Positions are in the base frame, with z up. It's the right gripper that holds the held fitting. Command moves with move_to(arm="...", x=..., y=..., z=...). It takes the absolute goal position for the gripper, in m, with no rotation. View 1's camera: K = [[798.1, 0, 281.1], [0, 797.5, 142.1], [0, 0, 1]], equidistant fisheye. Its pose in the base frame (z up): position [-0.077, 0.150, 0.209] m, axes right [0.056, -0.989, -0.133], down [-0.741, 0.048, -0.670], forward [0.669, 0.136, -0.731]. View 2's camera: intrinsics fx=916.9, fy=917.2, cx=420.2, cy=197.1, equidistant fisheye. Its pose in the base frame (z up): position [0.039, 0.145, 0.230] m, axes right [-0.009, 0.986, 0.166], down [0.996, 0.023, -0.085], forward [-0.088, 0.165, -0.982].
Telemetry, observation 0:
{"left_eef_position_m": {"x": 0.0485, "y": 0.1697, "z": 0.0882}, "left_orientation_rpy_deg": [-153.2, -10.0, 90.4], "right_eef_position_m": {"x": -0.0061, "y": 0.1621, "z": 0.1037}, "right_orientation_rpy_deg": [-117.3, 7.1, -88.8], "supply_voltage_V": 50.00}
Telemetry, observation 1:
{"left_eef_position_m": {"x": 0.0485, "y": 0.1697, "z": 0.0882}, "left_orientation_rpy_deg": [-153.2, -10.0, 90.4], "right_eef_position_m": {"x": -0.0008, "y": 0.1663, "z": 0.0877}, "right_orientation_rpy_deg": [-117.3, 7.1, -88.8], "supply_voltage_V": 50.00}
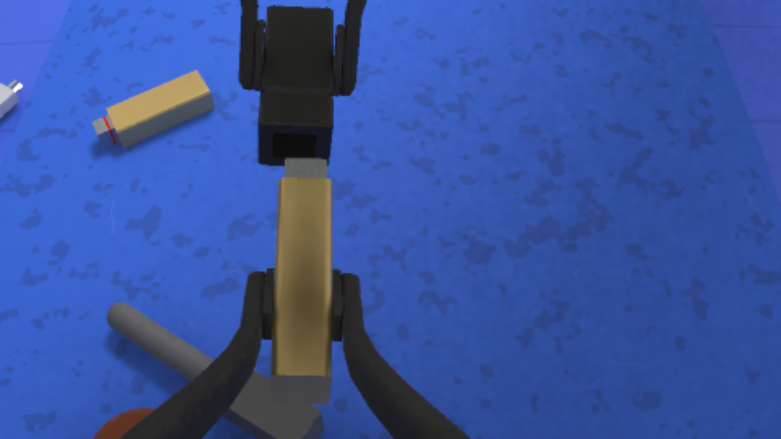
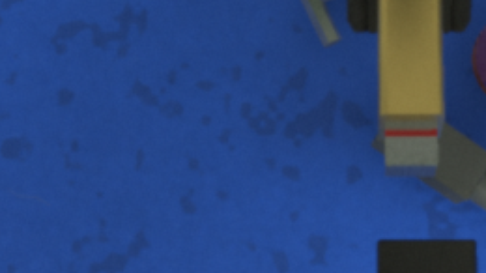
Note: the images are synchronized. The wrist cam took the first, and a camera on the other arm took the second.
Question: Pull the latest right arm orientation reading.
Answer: [-117.3, 7.1, -88.8]
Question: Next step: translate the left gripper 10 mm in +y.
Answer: move_to(arm="left", x=0.0485, y=0.1797, z=0.0882)
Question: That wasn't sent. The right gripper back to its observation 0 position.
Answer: move_to(arm="right", x=-0.0061, y=0.1621, z=0.1037)
